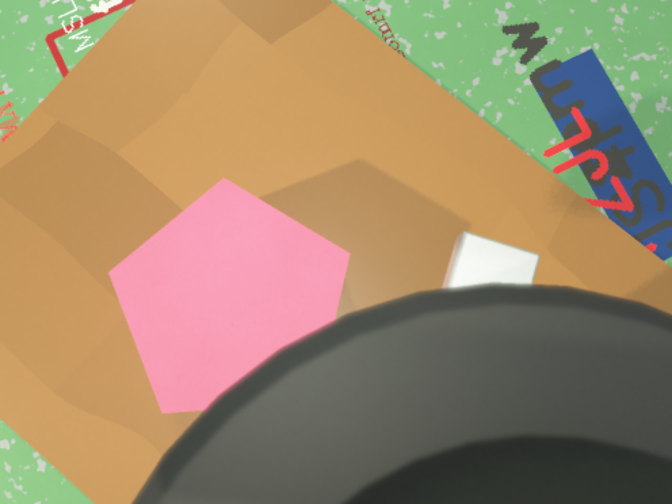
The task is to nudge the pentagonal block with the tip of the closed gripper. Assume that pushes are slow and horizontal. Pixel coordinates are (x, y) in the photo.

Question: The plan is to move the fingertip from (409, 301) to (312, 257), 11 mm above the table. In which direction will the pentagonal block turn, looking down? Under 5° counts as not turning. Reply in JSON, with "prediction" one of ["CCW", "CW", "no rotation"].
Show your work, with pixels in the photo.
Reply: In the photo, it goes mostly left.
The center of mass is at (238, 306).
The push's line passes above the center of mass.
Pushing left, above the center of mass, turns it counterclockwise.
Answer: {"prediction": "CCW"}
